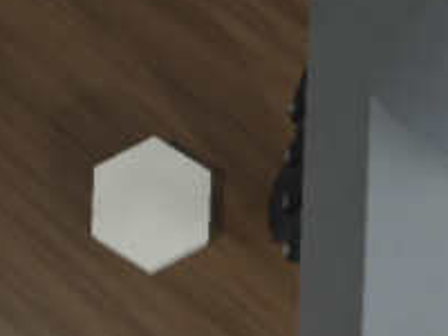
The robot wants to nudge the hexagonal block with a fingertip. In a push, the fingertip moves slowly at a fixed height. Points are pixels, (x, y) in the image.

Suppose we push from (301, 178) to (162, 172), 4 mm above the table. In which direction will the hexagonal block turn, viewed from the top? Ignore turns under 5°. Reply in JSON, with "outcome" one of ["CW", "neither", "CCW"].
{"outcome": "CCW"}
